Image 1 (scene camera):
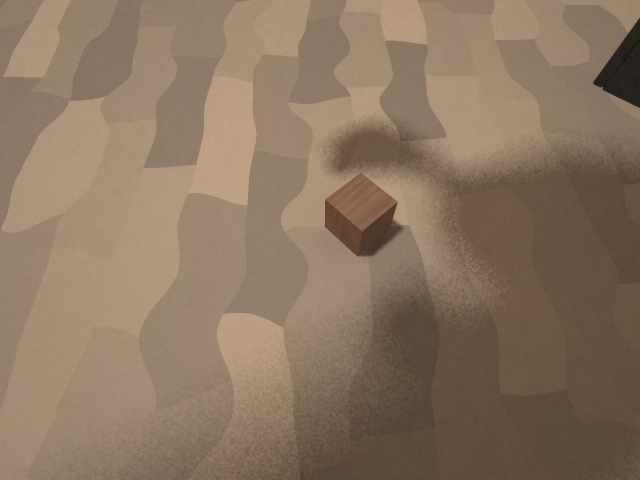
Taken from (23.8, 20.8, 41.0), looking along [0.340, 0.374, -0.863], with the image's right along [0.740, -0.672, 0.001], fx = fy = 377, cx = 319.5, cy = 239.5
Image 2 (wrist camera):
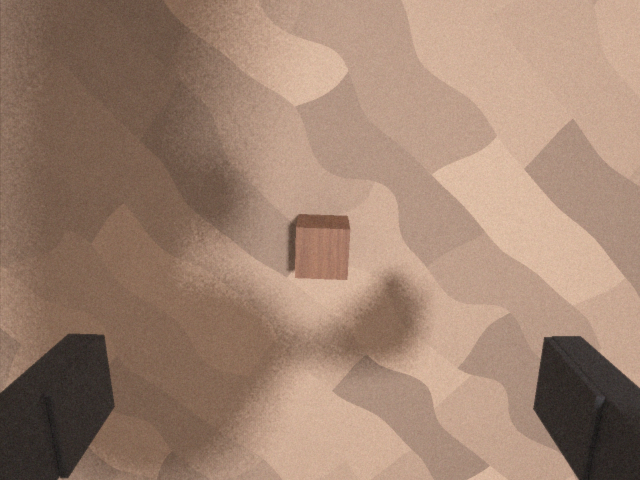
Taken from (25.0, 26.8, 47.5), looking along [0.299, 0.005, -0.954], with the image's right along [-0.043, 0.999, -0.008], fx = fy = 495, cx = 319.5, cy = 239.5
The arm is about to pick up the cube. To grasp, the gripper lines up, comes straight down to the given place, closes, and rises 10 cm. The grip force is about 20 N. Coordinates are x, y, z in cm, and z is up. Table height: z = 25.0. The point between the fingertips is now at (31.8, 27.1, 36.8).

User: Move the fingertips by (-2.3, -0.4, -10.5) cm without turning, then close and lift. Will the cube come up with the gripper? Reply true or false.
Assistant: false

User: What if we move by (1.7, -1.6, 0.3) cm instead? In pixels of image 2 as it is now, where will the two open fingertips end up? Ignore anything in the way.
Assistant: (47, 434) and (468, 437)

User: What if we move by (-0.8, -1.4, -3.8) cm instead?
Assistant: (114, 280) and (448, 282)

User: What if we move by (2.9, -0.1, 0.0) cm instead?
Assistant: (117, 465) and (516, 468)
